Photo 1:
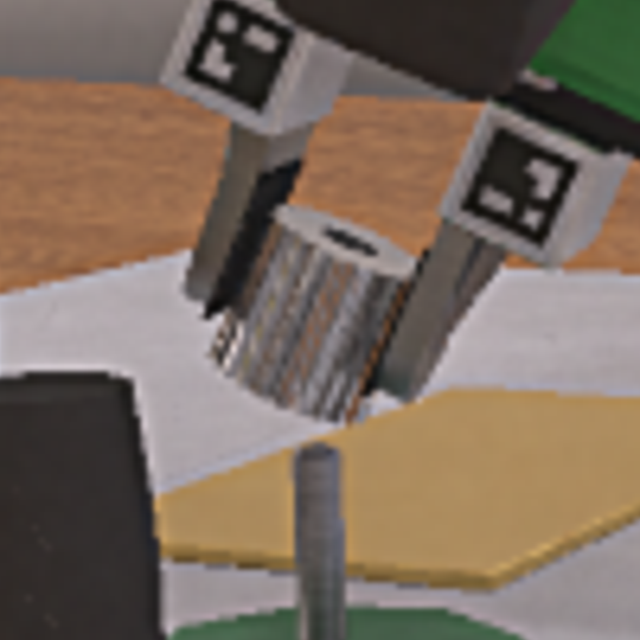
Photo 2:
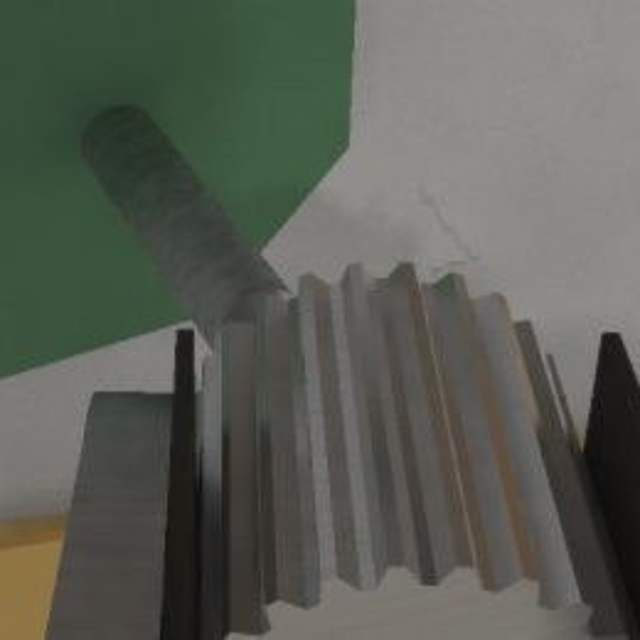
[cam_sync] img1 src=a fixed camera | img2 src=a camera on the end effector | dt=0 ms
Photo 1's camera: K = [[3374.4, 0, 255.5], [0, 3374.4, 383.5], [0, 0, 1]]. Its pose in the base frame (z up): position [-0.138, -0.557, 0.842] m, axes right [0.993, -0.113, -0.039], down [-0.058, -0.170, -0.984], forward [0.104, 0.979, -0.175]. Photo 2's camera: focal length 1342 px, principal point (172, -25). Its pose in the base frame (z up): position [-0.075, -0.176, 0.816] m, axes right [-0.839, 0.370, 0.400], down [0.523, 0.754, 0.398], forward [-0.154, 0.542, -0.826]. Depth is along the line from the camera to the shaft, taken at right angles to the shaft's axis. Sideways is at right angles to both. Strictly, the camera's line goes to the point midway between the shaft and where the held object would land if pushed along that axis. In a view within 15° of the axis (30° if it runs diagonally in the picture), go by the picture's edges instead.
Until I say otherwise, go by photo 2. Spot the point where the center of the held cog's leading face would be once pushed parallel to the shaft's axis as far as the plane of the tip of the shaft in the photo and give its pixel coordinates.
(313, 327)
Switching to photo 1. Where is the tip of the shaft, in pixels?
(316, 446)
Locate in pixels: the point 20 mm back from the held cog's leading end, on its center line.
(344, 256)
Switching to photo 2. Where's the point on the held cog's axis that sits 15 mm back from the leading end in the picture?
(403, 605)
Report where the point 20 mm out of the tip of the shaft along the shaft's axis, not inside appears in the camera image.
(424, 556)
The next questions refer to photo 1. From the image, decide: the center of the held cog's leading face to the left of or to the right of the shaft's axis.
Left
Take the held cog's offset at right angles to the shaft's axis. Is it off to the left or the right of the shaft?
left
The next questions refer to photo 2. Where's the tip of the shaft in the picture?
(263, 337)
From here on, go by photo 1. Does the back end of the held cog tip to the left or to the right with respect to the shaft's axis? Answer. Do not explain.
Right
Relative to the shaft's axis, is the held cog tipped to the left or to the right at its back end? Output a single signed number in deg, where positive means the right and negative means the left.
+24.6
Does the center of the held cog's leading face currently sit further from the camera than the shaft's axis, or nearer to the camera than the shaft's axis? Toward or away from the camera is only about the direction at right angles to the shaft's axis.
Further
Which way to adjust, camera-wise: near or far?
Near.
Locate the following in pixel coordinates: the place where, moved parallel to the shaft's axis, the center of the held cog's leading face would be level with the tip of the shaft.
(290, 445)
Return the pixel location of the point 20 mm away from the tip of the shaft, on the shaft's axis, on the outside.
(311, 303)
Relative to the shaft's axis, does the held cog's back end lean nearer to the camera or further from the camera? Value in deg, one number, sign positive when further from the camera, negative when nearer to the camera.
-7.1
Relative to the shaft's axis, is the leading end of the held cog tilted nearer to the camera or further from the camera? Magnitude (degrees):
Further, 7.1 degrees
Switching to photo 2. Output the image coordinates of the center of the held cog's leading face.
(375, 405)
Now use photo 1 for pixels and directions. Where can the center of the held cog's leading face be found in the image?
(287, 386)
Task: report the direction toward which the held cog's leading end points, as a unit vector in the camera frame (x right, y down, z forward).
[-0.38, 0.88, 0.27]
